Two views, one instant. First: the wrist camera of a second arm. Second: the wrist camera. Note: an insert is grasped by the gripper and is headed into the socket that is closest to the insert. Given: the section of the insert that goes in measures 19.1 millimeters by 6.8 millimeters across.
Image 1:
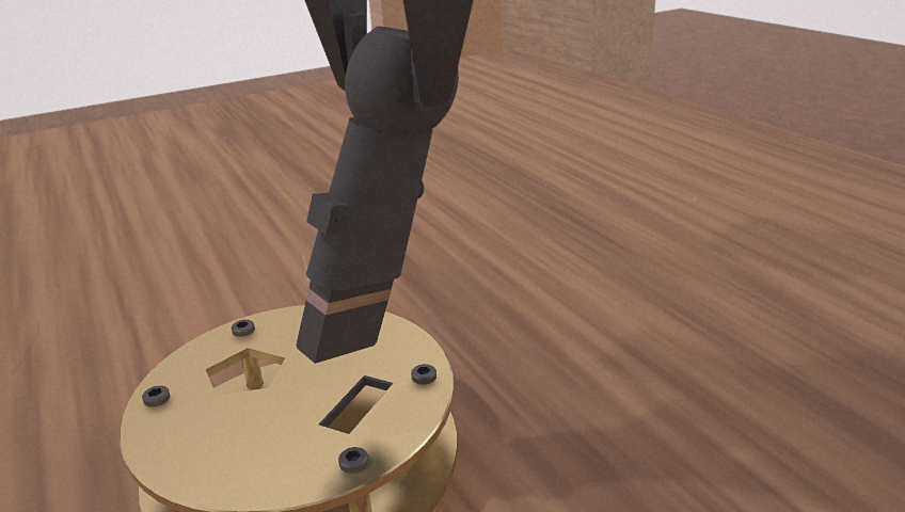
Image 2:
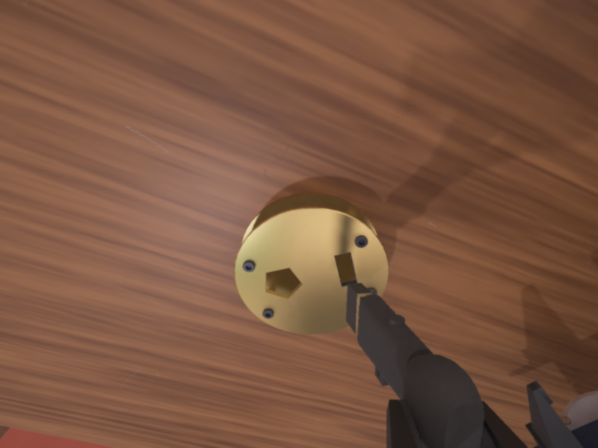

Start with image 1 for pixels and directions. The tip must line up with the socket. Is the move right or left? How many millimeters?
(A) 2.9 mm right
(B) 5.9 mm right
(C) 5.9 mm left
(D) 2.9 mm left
A
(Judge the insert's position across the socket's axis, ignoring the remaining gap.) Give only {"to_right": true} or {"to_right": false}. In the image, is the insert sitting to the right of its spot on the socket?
{"to_right": false}
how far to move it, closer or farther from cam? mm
farther, 3.3 mm
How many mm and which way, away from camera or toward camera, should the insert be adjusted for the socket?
3.3 mm away from the camera.
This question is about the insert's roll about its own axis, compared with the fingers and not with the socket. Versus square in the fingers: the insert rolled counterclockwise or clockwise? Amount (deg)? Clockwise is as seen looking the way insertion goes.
0°
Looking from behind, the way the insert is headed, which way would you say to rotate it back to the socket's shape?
Counterclockwise.
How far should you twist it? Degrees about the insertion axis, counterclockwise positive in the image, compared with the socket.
+16
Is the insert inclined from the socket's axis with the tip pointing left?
Yes
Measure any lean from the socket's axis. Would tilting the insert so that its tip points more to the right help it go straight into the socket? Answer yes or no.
yes
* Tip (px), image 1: [336, 347]
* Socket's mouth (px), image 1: [357, 403]
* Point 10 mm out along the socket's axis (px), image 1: [352, 370]
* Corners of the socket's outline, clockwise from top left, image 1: [364, 376], [391, 383], [348, 432], [320, 424]
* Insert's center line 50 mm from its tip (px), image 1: [387, 143]
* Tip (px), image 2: [353, 301]
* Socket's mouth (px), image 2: [346, 270]
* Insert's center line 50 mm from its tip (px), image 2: [411, 371]
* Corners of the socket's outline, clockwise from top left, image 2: [335, 256], [350, 252], [356, 283], [342, 286]
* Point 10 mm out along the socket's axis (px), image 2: [348, 281]
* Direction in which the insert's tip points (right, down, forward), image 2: [-0.19, -0.18, 0.96]
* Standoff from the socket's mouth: 19.6 mm
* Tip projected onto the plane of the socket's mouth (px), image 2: [347, 276]
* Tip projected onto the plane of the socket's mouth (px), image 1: [346, 413]
